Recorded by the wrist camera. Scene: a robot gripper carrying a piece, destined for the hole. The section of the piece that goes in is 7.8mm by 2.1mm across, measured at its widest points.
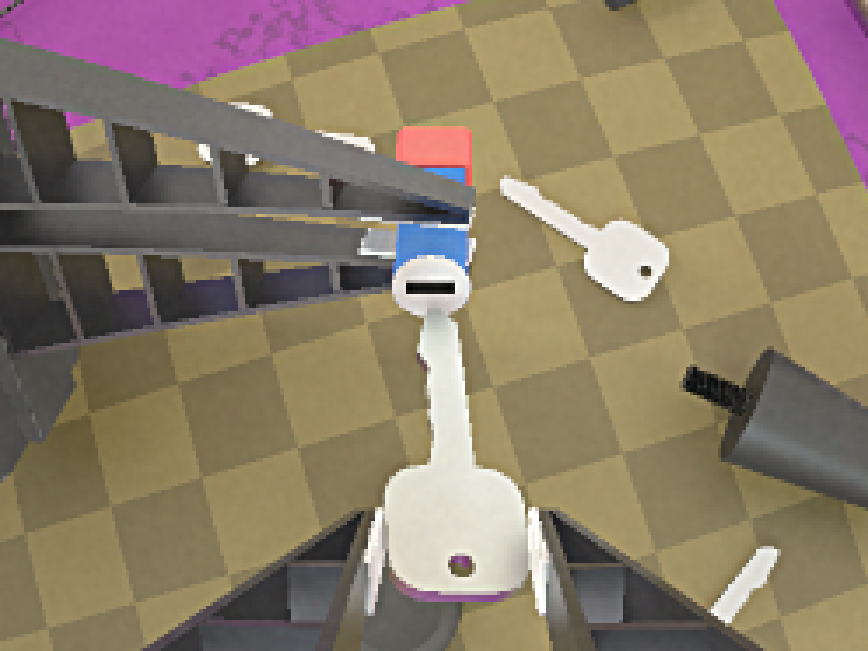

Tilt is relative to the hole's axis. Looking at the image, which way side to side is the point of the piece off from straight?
Left
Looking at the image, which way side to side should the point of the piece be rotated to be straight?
Right
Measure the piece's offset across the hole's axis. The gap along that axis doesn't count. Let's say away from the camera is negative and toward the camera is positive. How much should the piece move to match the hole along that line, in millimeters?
+4 mm
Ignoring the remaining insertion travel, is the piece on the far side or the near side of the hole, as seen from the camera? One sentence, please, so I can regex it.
It is on the far side.
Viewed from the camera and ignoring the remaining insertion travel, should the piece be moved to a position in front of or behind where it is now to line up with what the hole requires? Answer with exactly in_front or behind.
in_front
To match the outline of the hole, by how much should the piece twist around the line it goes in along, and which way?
Anticlockwise, 11°.
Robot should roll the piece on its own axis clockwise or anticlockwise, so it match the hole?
anticlockwise
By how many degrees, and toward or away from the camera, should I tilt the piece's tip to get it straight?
8 degrees, away from the camera.
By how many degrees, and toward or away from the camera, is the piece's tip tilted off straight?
8 degrees, toward the camera.
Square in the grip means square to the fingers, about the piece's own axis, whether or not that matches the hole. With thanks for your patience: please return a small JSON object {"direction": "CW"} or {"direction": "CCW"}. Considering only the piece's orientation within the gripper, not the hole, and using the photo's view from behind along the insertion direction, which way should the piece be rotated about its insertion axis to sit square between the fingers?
{"direction": "CCW"}
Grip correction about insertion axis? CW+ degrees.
-11°
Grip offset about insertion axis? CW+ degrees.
+11°
